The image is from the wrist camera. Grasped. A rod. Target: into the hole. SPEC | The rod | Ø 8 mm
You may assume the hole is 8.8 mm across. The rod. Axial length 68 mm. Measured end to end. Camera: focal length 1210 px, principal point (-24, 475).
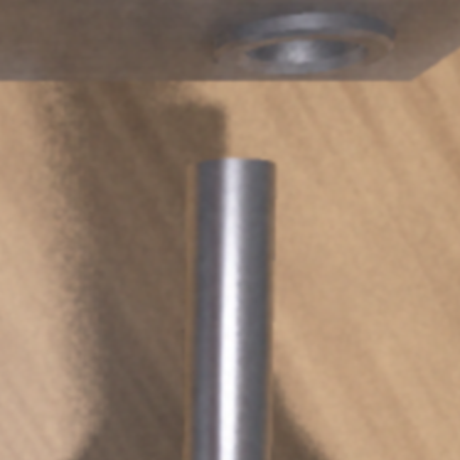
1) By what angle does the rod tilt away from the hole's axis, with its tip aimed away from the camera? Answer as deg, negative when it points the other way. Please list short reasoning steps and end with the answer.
If it were straight, the rod would be seen about 81° from end-on
It's seen about 81° from end-on
Its tail end leans 81 - 81 = 0°
Answer: 0
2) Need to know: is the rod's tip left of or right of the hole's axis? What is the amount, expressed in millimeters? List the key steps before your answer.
Tip at (231, 166), hole at (301, 57)
Gap along the axis ≈ 6.3 mm
Pushed straight in, it lands at (232, 94)
Its miss has a component of 68.3 px left
Scale that way ≈ 12.23 px/mm
Offset = 68.3 / 12.23 = 5.6 mm
Answer: 5.6 mm left
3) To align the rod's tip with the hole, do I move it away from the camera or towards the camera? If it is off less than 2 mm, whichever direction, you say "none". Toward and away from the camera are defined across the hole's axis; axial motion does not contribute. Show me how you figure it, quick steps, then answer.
Tip at (231, 166), hole at (301, 57)
Gap along the axis ≈ 6.3 mm
Pushed straight in, it lands at (232, 94)
Its miss has a component of 33.1 px away from the camera
Scale that way ≈ 2.85 px/mm
Offset = 33.1 / 2.85 = 11.6 mm
Answer: towards
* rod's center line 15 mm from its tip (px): (228, 334)
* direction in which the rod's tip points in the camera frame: [0.00, -1.00, -0.08]
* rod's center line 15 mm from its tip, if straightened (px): (228, 334)
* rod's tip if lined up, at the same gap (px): (299, 138)
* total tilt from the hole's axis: 0°
